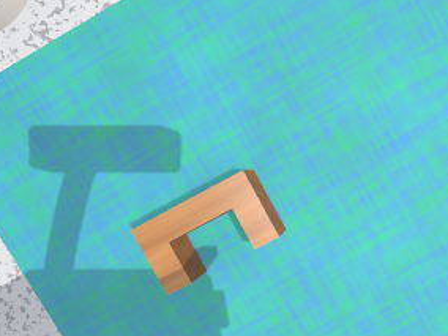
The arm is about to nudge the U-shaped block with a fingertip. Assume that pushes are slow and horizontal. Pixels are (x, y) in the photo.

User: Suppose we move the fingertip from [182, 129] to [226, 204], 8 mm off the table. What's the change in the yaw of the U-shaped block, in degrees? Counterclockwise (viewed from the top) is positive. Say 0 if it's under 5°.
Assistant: -27
